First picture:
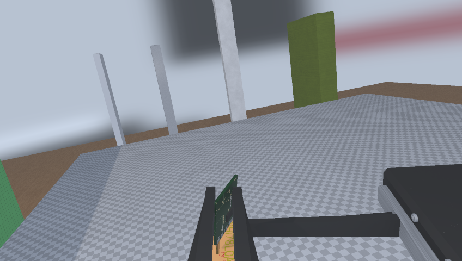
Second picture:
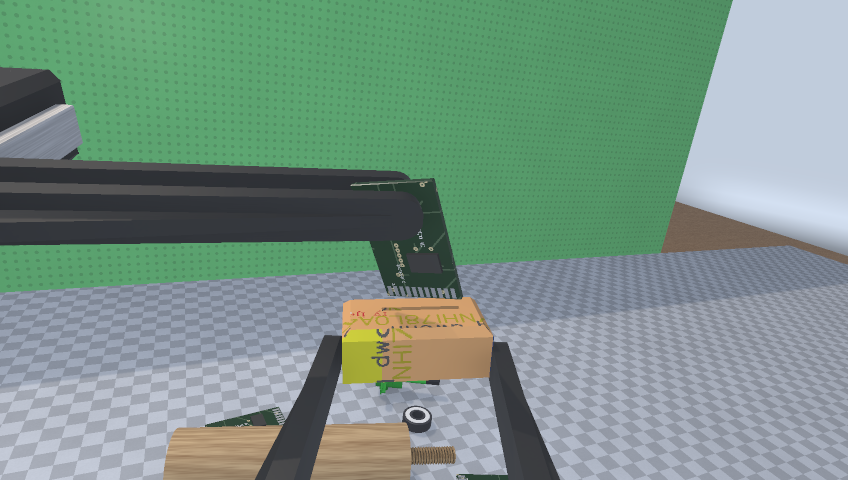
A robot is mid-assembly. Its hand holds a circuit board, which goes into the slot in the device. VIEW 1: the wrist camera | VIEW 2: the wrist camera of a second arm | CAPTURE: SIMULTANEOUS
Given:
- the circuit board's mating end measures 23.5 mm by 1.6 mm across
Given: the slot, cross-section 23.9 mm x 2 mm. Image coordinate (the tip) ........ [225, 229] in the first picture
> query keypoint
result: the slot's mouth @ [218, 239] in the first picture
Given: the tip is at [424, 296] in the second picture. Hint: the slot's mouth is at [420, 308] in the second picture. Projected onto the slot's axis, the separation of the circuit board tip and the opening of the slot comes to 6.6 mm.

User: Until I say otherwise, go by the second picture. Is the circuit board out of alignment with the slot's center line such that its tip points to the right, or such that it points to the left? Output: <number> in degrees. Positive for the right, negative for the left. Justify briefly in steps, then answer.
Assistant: Tip at [424, 296]
30 mm back along its center line: [398, 207]
If it were straight, that would be at [429, 196]
The difference has a component of 29.5 px to the left
At about 3.74 px/mm, that's 29.5 / 3.74 = 7.9 mm
Its back end leans asin(7.9 / 30) = 15° that way, so its tip points to the right
Answer: +15
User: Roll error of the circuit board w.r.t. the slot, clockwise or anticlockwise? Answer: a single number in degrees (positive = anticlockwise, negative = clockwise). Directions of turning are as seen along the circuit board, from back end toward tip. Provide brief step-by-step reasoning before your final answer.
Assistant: Across its tip, its midline runs from [389, 294] to [462, 298]
Matched to the slot, that would run from [385, 307] to [463, 285]
So it's rolled about 30° clockwise
Answer: -30
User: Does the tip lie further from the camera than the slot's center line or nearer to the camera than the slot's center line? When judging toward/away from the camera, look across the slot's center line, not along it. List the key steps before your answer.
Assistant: The second picture: tip at [424, 296], slot at [420, 308]
The first picture: tip at [225, 229], slot at [218, 239]
Let g be the gap along the axis, d the offset away from the second picture's camera, and s the offset to the right in the second picture
s ≈ 1.0 mm
In the second picture it looks 3.5 mm out along the axis: 0.89 g + 0.46 d = 3.5
In the first picture it looks 5.2 mm across the axis (right is positive): -0.94 d + 0.34 s = 5.2
Solving: g = 6.6 mm, d = -5.2 mm
Answer: Nearer
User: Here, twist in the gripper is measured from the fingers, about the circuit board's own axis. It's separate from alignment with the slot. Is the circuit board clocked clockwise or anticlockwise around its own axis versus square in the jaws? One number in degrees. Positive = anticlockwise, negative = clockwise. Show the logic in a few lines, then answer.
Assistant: Across its tip, its midline runs from [389, 294] to [462, 298]
Square in the fingers, that would run from [385, 307] to [463, 285]
So it's rolled about 30° clockwise
Answer: -30
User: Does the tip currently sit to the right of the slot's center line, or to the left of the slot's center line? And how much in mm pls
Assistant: Right, 1.0 mm
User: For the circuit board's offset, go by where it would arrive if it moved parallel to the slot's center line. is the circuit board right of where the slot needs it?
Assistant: yes
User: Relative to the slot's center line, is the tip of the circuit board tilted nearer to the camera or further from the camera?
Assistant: Further
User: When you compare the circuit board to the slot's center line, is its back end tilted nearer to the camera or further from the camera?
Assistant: Nearer
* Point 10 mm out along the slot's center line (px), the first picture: [215, 226]
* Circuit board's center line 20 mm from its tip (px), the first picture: [225, 209]
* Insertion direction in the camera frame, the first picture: [0.15, 0.93, 0.33]
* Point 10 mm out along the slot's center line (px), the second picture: [422, 278]
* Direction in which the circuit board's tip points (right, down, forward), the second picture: [0.23, 0.83, 0.50]
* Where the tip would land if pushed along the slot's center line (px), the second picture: [423, 316]
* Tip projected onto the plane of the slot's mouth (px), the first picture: [226, 238]
